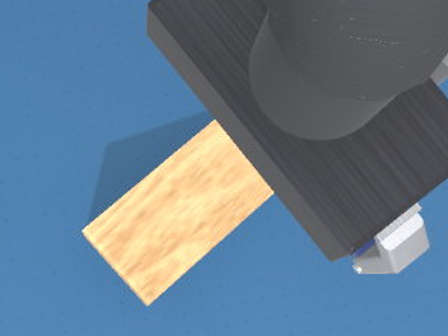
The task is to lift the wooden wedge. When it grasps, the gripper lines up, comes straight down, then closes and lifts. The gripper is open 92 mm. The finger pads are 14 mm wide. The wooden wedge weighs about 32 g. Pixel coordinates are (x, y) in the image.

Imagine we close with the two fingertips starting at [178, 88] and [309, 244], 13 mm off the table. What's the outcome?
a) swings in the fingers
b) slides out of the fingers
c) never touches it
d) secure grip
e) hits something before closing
c
